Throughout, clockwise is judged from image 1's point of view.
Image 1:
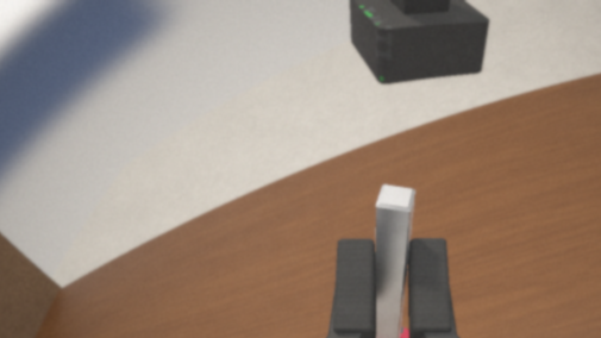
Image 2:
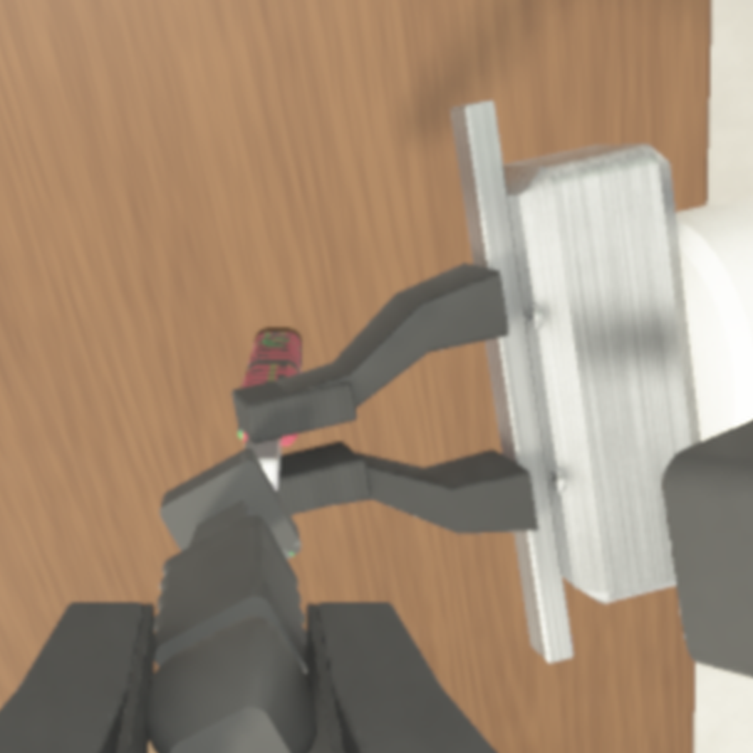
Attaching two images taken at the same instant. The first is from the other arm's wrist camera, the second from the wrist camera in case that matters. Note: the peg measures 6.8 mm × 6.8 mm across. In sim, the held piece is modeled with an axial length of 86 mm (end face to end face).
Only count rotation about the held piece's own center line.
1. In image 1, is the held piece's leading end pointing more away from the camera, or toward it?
away

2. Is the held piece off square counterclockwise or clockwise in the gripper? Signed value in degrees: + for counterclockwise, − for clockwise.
29

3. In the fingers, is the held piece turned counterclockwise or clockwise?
counterclockwise
